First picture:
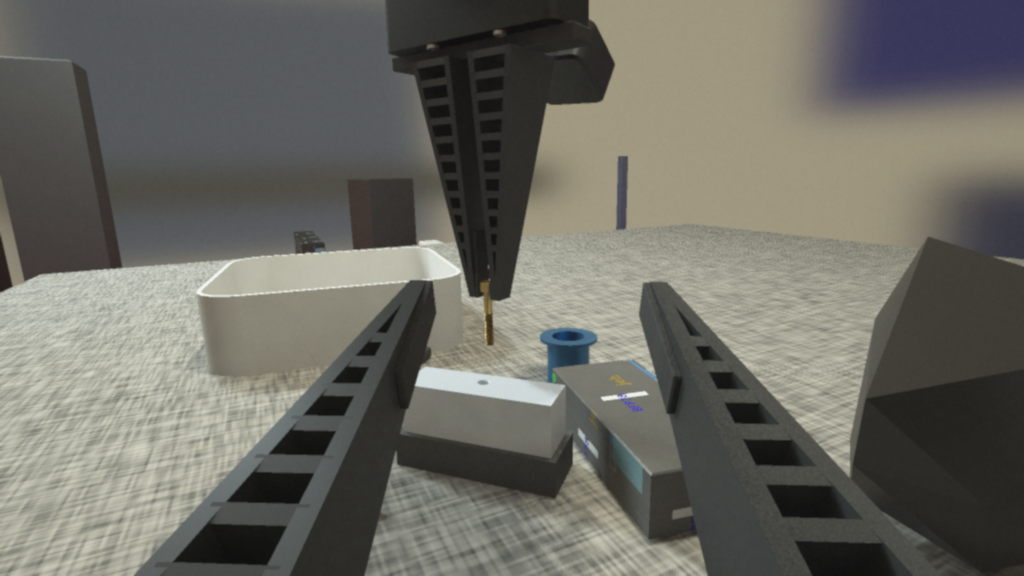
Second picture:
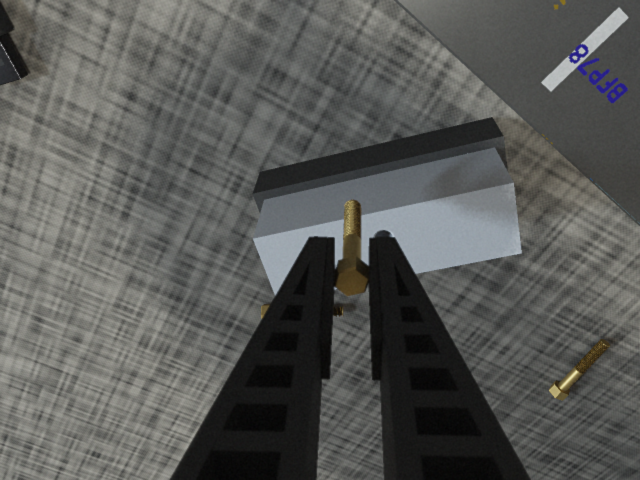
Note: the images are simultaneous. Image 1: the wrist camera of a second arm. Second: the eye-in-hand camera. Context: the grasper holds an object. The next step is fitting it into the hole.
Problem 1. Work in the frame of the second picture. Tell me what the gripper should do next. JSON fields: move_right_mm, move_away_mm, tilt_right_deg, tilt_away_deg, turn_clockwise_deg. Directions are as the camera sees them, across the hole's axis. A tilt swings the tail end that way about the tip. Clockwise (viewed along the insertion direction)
{"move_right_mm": 7.2, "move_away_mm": 15.8, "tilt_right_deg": 0, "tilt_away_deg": -1, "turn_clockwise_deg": 0}
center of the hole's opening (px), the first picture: (483,382)
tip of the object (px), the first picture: (489,344)
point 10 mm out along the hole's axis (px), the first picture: (483,360)
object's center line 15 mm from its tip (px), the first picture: (488,313)
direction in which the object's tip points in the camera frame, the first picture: [0.03, 0.97, 0.22]
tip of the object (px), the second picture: (352,206)
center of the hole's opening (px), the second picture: (383,238)
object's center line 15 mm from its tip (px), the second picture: (352,241)
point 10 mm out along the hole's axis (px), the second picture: (385,260)
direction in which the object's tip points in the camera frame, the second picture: [0.05, -0.54, 0.84]
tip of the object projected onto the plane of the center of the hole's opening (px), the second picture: (352,185)
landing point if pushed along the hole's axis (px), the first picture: (490,367)
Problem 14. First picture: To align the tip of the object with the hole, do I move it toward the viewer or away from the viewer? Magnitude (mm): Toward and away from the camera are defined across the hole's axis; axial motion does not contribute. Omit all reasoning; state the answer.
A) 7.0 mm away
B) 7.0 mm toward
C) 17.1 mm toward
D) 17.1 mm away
C
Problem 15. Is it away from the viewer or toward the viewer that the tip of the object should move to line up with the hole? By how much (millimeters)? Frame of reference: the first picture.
toward, 17.1 mm
